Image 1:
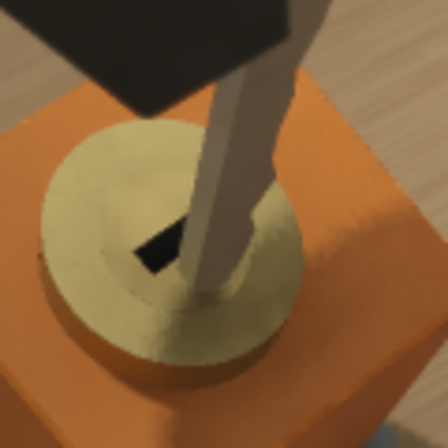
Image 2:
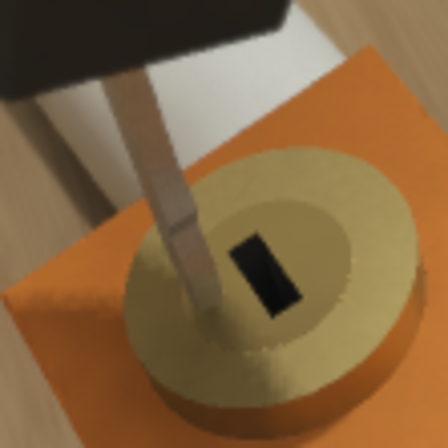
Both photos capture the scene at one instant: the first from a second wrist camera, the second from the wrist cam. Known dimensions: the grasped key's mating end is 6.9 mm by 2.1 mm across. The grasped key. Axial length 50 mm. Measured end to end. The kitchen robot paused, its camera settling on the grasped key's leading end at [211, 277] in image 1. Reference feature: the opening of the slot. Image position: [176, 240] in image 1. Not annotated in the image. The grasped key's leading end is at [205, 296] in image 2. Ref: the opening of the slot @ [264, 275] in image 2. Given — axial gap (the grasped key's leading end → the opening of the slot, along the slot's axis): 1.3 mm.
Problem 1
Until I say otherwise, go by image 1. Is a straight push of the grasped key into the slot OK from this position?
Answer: Not yet. Move the grasped key 3.6 mm left and 2.8 mm to the far side. Then guide it straight in.
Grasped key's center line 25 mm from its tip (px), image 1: [266, 72]
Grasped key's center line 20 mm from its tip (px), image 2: [135, 107]
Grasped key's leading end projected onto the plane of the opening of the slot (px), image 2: [209, 306]
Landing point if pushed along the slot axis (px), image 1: [208, 284]
